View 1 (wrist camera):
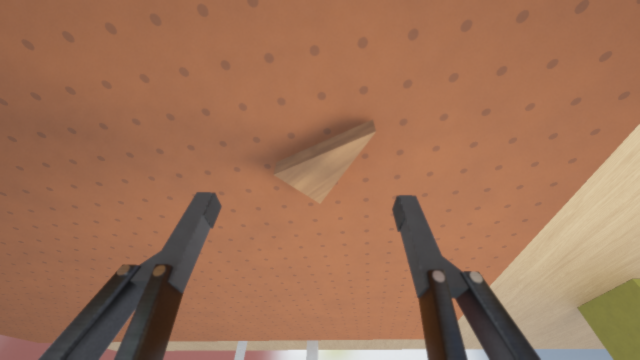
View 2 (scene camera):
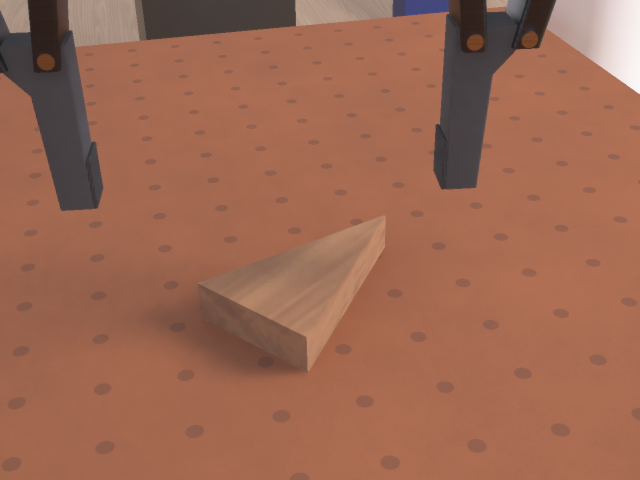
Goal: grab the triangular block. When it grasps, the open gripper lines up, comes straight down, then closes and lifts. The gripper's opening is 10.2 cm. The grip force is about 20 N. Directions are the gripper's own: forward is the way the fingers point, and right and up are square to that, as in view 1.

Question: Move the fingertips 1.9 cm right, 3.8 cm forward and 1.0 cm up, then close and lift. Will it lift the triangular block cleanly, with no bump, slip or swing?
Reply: Yes

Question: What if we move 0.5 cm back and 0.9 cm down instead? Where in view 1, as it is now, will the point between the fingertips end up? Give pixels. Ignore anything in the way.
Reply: (306, 216)

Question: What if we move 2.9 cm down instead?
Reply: (307, 228)

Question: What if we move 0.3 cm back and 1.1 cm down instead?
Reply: (306, 215)

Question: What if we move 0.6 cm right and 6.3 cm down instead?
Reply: (316, 253)

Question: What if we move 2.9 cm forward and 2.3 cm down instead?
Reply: (309, 191)

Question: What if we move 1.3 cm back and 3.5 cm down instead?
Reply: (307, 251)

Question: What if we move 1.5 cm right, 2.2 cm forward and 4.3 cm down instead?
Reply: (328, 215)
